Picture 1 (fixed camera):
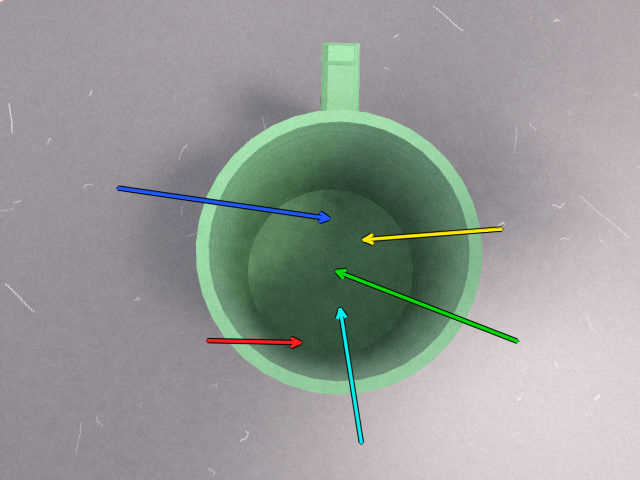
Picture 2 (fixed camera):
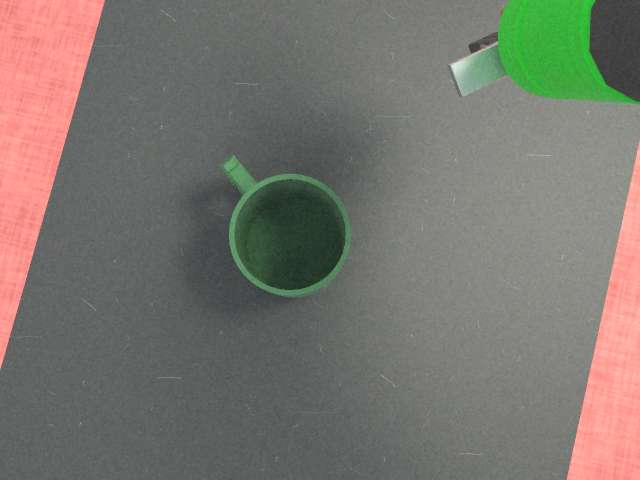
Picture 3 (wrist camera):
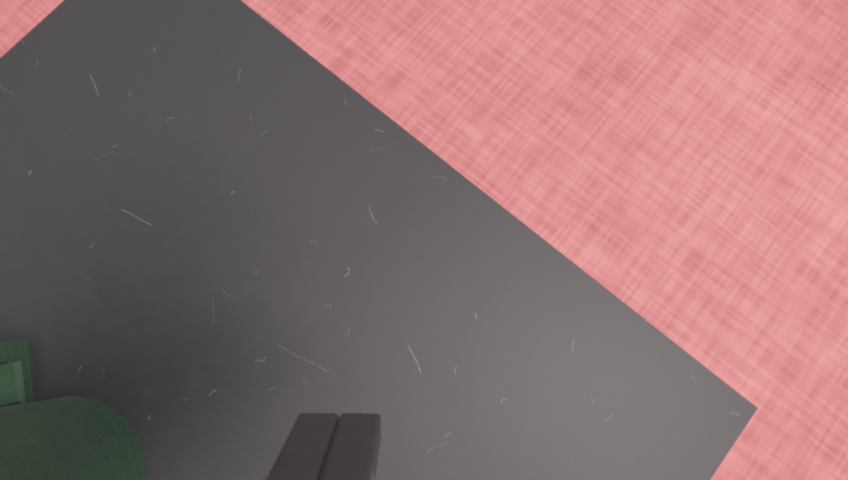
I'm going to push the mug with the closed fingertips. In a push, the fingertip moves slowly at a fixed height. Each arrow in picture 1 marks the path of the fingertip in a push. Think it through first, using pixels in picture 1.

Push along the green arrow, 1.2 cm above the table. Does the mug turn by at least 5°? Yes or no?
Center of mass: [333, 247]
Path: [516, 341] to [336, 271]
Looking along the push, its line passes 0.6 cm left of the center of mass.
Pushing on the left turns it clockwise.
Answer: Yes
